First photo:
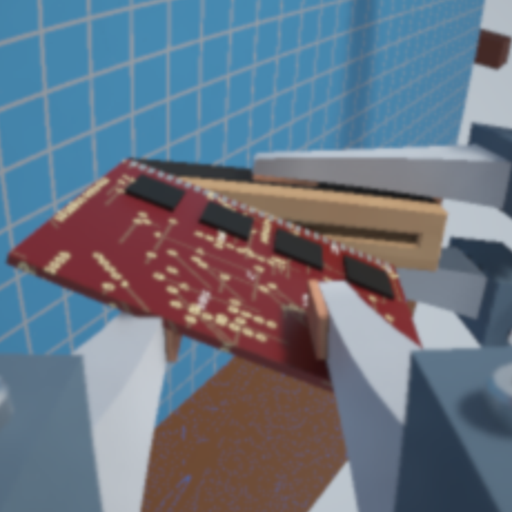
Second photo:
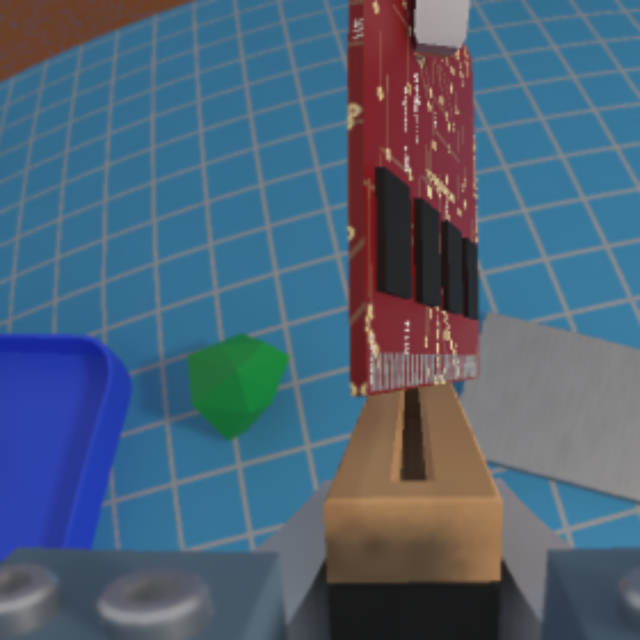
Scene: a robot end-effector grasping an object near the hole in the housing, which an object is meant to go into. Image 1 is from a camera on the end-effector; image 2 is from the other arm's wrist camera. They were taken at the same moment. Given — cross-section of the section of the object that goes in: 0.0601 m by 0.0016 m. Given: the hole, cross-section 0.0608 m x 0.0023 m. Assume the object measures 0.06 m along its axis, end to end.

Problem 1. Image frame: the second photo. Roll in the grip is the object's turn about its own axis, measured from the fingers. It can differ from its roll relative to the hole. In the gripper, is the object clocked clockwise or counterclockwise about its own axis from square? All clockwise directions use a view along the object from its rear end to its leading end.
clockwise

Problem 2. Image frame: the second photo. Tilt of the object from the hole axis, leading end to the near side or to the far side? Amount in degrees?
near side, 6 degrees

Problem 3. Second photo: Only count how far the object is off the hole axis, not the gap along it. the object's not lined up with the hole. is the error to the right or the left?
to the right

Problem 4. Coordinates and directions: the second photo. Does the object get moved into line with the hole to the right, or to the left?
left

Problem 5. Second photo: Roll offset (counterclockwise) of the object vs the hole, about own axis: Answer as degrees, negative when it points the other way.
-15

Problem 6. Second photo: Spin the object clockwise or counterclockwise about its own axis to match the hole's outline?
counterclockwise

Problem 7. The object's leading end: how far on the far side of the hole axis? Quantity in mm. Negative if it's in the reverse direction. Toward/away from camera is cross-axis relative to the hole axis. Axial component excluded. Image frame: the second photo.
5.0

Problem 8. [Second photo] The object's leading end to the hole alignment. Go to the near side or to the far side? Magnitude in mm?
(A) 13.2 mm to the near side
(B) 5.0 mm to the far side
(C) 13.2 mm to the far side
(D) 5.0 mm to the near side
D

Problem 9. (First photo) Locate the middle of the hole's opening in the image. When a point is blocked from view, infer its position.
(281, 226)

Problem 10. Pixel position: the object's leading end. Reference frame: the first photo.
(260, 214)

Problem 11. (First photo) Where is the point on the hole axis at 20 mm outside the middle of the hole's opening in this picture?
(288, 258)

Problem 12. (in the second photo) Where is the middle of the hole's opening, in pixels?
(412, 414)

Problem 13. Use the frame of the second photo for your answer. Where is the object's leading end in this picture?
(434, 384)

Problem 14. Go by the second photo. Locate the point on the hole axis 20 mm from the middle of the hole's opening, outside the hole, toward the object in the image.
(410, 257)

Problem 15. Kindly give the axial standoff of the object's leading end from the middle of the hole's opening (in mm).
3.3 mm

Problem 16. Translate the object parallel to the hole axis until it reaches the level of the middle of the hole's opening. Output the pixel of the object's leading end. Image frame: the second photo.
(435, 408)

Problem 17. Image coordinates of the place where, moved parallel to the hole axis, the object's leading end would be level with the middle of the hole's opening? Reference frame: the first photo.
(259, 210)
